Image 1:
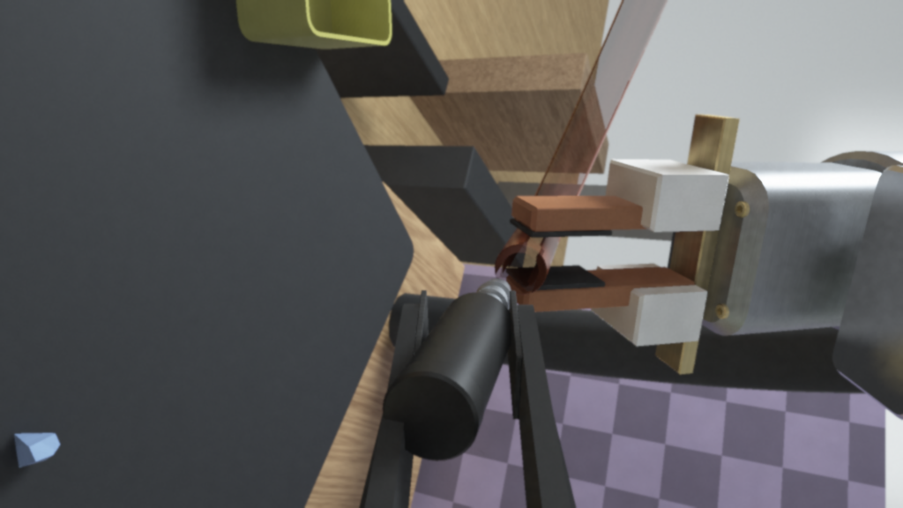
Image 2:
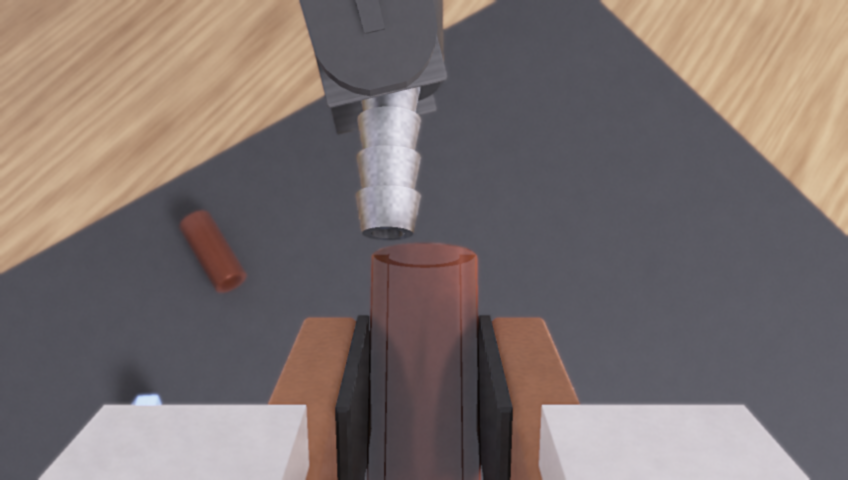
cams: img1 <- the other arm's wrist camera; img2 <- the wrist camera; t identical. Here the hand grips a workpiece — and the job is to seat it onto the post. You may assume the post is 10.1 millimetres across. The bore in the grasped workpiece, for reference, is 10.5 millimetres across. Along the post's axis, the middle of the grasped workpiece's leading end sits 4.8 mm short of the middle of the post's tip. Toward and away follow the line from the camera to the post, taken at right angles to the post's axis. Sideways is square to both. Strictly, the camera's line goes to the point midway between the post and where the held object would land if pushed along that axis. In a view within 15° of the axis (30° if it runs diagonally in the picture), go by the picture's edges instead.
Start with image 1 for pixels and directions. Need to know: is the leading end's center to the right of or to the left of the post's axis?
right
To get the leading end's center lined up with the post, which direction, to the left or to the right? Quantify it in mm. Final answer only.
3.0 mm left
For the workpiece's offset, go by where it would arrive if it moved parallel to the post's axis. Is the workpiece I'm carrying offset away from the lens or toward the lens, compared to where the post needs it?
It's offset toward the lens.
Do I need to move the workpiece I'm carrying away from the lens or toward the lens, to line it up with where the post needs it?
I need to move it away from the lens.
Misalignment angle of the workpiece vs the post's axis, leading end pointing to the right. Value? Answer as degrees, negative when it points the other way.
-0.5
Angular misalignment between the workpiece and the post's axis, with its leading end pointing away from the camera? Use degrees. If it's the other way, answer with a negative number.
0.0
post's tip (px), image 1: (497, 291)
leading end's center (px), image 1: (520, 270)
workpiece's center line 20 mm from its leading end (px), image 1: (529, 251)
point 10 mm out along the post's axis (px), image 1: (503, 280)
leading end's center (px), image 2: (424, 256)
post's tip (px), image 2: (387, 233)
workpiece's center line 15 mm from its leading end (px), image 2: (424, 361)
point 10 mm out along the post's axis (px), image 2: (386, 298)
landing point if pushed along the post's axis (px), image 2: (424, 223)
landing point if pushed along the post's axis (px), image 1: (517, 275)
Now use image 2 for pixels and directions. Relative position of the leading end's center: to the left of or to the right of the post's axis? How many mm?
5.4 mm right
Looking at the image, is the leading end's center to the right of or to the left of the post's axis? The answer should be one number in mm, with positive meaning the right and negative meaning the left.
5.4
